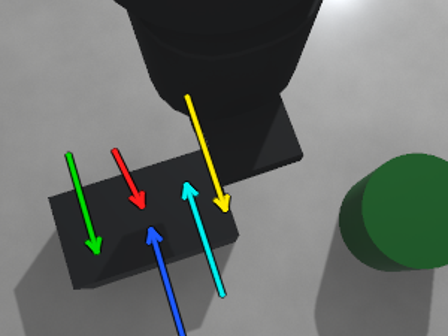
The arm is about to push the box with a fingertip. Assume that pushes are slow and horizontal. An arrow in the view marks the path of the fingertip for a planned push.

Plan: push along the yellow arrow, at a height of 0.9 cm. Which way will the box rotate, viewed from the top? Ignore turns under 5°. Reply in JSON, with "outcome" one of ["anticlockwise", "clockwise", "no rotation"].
{"outcome": "clockwise"}
